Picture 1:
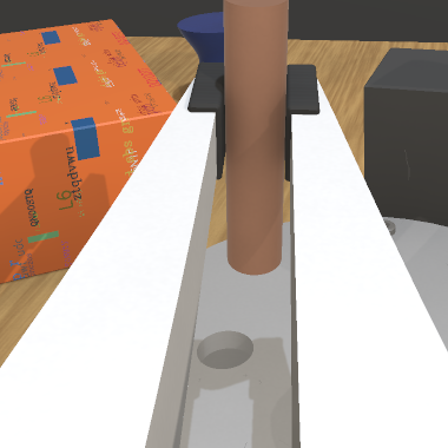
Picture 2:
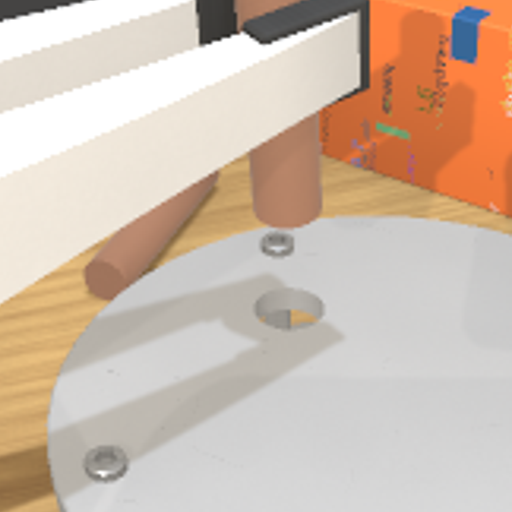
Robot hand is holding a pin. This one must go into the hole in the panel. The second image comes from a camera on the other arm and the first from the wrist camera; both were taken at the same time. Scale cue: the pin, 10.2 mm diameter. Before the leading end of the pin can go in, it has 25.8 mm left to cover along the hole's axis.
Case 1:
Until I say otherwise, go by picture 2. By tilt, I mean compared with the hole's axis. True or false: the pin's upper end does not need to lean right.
false
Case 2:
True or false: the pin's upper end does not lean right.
true
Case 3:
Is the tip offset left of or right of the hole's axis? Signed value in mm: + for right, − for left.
-0.5
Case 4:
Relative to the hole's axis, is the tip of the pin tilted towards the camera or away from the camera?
Away
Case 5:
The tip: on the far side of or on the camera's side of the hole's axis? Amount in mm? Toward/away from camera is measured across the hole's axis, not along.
9.9 mm to the camera's side
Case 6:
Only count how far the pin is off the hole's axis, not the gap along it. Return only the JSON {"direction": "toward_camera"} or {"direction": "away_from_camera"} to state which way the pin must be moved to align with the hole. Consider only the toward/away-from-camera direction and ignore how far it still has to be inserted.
{"direction": "away_from_camera"}
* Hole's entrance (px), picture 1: (225, 349)
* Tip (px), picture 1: (254, 256)
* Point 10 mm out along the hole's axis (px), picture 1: (221, 309)
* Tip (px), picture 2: (287, 207)
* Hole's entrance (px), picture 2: (289, 308)
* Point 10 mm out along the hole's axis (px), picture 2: (290, 258)
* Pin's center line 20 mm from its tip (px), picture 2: (280, 92)
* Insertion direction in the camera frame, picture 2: [0.02, 0.86, 0.51]
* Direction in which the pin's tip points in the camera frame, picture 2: [0.09, 0.79, 0.61]
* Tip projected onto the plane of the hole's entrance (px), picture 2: (285, 345)
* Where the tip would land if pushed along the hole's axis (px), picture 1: (262, 368)
